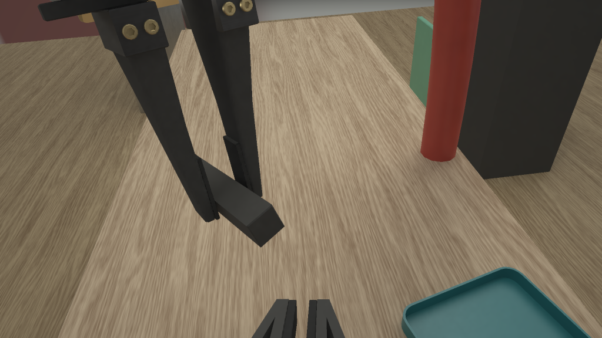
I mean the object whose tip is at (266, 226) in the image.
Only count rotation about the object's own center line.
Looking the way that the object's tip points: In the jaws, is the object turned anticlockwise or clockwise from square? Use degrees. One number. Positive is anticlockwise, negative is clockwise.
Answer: -15
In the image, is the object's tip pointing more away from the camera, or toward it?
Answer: toward
